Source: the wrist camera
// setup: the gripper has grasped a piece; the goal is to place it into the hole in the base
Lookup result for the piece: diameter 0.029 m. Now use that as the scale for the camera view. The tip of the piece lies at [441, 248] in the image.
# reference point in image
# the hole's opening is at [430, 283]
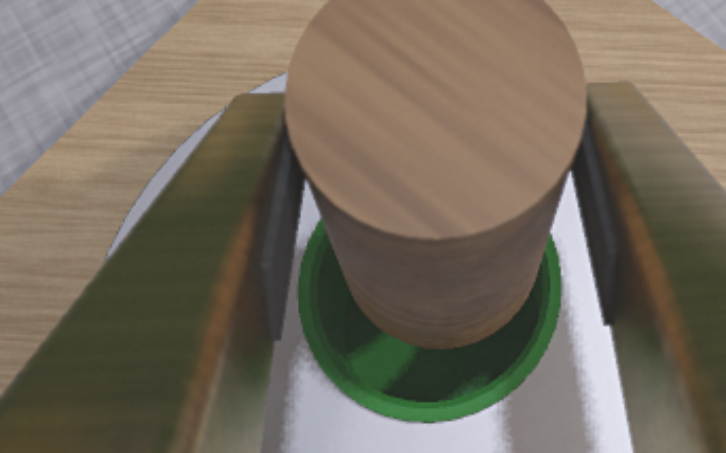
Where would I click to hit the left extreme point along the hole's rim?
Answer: [316, 283]
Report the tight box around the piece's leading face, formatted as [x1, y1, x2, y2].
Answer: [342, 155, 539, 348]
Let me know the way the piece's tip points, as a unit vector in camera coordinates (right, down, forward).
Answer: [-0.05, 0.40, 0.91]
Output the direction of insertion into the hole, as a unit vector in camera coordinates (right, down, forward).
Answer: [0.00, 0.40, 0.92]
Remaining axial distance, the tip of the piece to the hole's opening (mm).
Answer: Can't tell exactly from nearly end-on: roughly 0 to 6 mm. A look from the side would help.
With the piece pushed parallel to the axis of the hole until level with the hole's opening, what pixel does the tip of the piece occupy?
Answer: [442, 253]
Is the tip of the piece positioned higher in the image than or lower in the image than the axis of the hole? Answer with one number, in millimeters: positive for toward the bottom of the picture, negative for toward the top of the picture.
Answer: -4.5
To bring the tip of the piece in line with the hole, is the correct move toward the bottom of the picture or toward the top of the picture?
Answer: down
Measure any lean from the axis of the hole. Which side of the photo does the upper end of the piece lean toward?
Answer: The right.
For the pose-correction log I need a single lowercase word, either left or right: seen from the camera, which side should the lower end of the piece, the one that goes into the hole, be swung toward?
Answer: right
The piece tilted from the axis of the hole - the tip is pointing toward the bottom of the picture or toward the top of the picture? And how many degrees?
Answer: down, 0.1 deg
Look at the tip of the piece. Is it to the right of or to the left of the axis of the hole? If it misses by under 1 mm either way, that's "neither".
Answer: right
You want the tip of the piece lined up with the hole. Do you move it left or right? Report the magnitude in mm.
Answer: left, 1.8 mm
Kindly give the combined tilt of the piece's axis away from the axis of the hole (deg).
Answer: 2.8 deg
